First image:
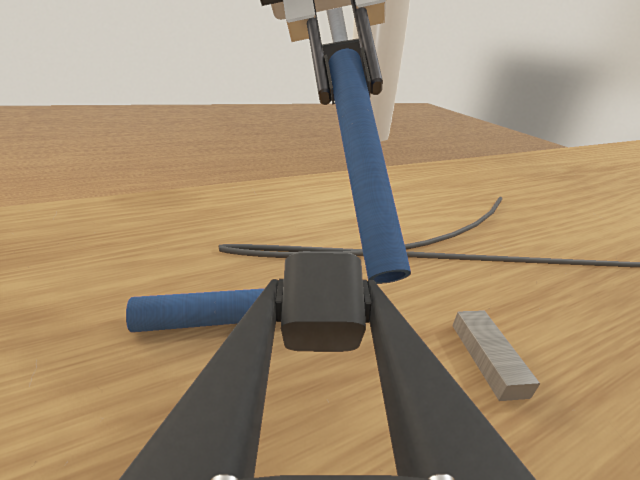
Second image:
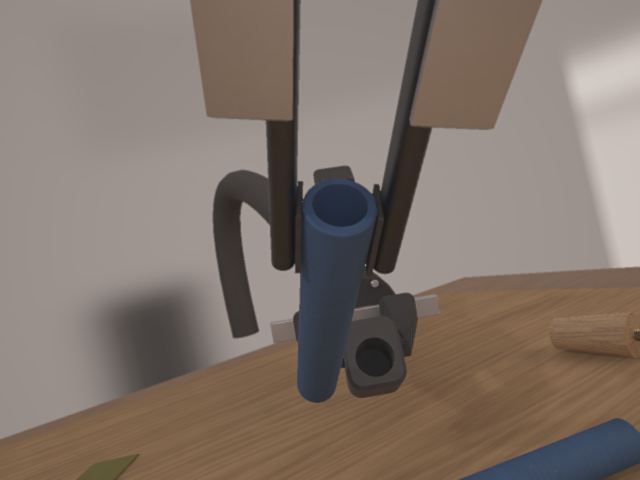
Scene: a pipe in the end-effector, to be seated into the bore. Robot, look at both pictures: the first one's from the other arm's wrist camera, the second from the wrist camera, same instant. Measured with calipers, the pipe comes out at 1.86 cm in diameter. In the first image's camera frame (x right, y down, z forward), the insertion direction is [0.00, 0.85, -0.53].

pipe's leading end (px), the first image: x=389, y=277
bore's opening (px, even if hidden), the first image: x=321, y=274
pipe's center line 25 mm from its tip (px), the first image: x=378, y=225
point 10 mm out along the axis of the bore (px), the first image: x=321, y=253
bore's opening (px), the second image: x=374, y=356
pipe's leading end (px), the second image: x=316, y=382
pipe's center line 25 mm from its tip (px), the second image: x=319, y=362
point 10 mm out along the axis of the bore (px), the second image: x=376, y=352
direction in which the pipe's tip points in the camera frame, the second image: [-0.05, 0.59, 0.81]
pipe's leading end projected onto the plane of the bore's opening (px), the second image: x=317, y=383
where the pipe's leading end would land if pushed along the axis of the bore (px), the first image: x=390, y=283

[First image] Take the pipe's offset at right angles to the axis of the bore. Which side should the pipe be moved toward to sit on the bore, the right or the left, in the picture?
left

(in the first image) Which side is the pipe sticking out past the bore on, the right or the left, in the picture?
right

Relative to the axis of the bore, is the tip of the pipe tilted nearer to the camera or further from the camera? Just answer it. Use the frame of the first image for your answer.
further

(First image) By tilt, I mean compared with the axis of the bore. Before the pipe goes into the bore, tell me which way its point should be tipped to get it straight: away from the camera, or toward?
Toward

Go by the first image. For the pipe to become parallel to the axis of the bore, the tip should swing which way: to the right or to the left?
left

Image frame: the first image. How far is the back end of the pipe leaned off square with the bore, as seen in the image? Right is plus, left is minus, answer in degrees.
-6°

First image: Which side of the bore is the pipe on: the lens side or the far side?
the far side

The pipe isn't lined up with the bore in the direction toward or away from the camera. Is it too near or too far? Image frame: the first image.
Too far
